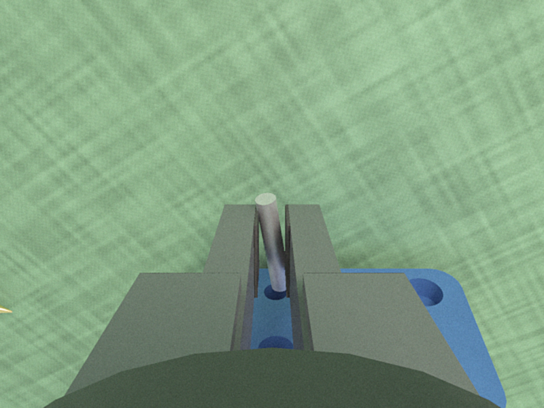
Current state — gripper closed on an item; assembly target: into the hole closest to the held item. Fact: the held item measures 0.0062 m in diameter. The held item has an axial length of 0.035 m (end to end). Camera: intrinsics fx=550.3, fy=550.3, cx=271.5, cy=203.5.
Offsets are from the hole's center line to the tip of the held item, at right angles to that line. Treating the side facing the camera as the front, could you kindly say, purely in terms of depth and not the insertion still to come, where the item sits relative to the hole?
In front of it
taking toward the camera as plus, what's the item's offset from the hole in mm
+6.3 mm
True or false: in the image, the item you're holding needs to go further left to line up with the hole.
True
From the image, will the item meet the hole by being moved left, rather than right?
Yes
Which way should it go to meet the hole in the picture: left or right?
Left
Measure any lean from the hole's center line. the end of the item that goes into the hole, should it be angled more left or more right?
left
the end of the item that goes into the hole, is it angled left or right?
right
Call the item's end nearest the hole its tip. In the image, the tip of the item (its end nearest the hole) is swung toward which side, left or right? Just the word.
right
